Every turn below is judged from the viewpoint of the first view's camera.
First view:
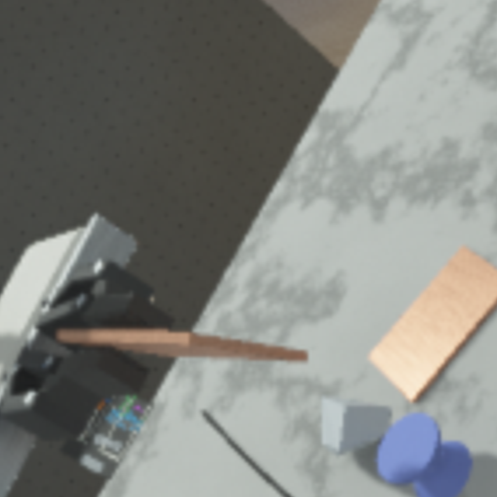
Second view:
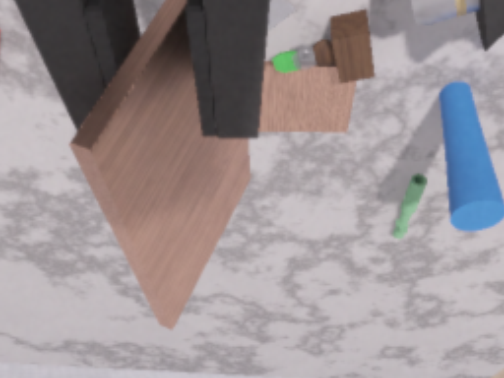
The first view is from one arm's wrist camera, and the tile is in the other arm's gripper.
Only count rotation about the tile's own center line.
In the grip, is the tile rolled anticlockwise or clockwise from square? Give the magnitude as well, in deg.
anticlockwise, 23°

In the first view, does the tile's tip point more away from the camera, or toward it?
toward

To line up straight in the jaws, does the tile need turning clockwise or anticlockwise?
clockwise
